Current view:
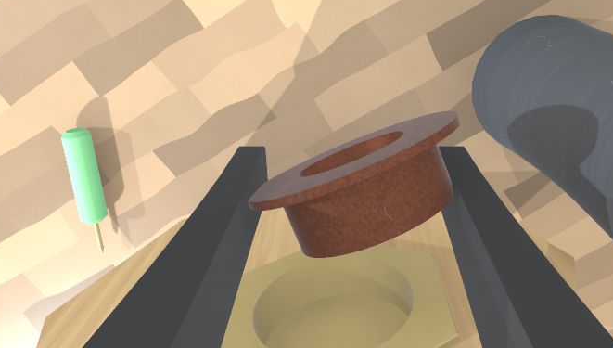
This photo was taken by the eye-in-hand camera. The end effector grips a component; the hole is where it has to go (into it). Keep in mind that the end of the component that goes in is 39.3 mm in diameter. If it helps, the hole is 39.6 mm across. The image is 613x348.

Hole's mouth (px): [333, 300]
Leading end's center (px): [377, 216]
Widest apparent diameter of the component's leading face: 164 px
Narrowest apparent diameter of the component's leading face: 45 px
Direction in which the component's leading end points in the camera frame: [0.38, 0.92, 0.08]
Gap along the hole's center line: 19.5 mm
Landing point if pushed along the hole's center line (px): [385, 285]
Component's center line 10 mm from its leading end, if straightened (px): [372, 178]
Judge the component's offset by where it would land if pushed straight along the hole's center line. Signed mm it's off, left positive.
-13.4 mm
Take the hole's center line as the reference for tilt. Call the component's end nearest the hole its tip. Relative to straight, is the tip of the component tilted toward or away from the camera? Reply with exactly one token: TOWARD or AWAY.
TOWARD
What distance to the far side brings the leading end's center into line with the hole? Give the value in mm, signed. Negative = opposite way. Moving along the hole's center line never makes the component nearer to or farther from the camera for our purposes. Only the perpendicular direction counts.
-2.9
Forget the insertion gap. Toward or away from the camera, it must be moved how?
Toward the camera
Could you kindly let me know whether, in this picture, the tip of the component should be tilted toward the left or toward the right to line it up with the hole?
The tip should be tilted toward the left.
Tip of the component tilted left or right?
Right
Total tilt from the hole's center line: 19°
